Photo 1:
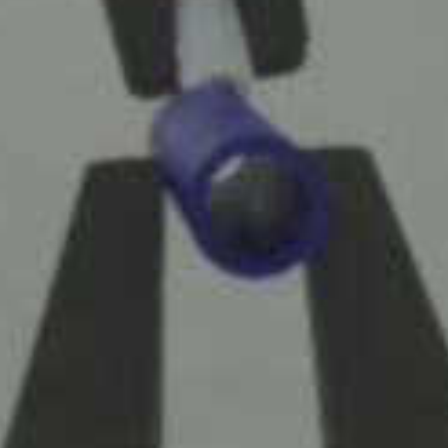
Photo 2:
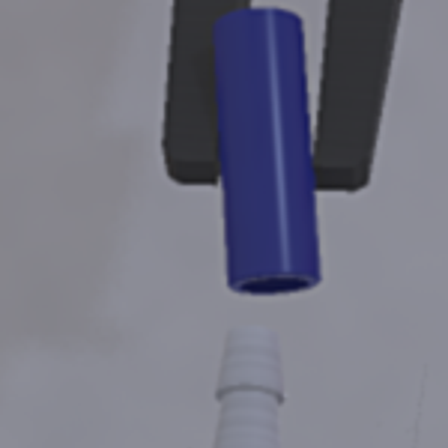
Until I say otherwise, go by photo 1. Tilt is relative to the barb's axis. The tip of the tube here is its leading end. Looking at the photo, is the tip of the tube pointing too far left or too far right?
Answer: It's pointing too far left.
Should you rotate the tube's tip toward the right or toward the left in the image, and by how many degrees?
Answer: Toward the right, 6°
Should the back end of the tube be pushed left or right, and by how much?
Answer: Left, 6°
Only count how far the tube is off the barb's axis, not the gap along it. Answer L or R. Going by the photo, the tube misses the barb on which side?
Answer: L
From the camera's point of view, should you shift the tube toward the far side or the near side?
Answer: The near side
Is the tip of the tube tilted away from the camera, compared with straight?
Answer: Yes
